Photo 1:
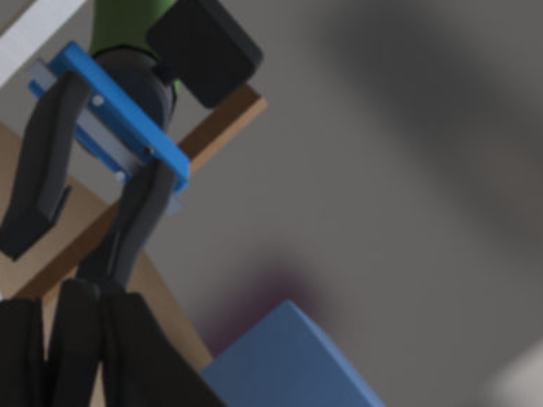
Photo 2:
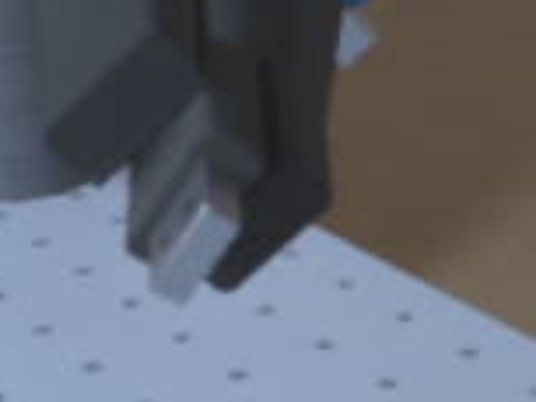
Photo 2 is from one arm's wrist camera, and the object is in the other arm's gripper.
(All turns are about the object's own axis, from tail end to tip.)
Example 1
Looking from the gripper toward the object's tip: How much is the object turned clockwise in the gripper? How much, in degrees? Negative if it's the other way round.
13.8
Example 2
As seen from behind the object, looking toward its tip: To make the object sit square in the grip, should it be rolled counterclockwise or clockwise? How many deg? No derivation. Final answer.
counterclockwise, 13.8 degrees
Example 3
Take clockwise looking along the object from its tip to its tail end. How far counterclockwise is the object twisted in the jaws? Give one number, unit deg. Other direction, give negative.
13.8
